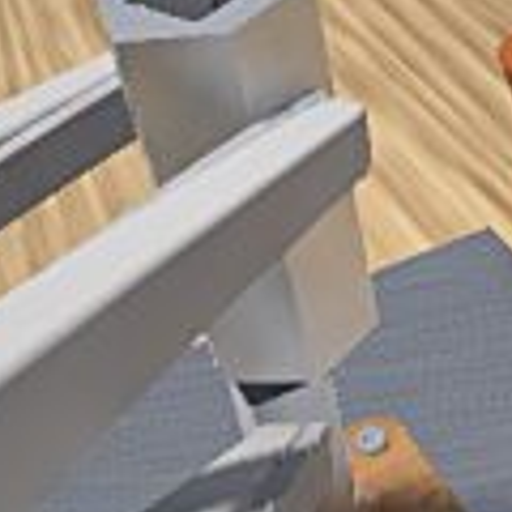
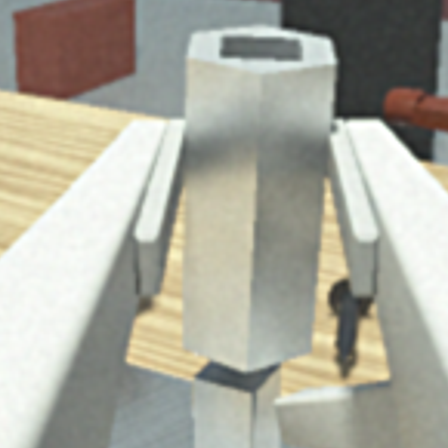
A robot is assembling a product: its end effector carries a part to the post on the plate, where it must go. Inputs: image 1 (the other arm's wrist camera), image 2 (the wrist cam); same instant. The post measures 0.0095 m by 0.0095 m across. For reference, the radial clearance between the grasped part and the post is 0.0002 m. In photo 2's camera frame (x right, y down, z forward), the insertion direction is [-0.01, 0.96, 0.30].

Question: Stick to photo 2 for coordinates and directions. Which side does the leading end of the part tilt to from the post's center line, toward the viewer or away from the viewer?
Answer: away
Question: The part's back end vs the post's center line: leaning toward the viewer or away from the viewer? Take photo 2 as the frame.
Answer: toward
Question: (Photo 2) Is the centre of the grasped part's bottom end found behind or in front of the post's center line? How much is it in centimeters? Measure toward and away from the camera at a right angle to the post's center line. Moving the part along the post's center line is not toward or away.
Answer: 0.22 cm behind
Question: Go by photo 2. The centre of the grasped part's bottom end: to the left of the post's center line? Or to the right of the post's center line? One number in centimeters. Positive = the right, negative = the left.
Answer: 0.12
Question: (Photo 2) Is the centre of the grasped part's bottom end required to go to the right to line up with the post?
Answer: no
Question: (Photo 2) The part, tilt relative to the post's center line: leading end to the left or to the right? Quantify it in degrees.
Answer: 2.0 deg left
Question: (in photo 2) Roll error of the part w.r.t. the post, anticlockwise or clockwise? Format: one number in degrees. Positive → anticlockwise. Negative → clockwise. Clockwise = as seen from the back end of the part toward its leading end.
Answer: 25.4
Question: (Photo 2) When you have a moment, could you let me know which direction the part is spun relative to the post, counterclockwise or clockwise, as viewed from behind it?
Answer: Counterclockwise
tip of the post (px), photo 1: (274,366)
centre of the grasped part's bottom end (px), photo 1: (288,324)
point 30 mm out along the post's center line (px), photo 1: (217,127)
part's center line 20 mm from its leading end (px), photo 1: (247,174)
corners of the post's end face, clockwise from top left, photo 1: (220,358), (298,325), (332,373), (250,409)
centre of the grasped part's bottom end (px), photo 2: (246,332)
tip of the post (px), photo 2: (238,369)
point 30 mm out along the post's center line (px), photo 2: (239,166)
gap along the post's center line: 0.48 cm
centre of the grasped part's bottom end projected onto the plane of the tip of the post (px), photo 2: (246,361)
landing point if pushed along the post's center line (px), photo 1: (296,357)
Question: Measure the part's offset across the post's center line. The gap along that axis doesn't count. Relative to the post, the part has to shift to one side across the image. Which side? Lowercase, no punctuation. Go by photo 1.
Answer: left
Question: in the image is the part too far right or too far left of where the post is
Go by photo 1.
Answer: too far right
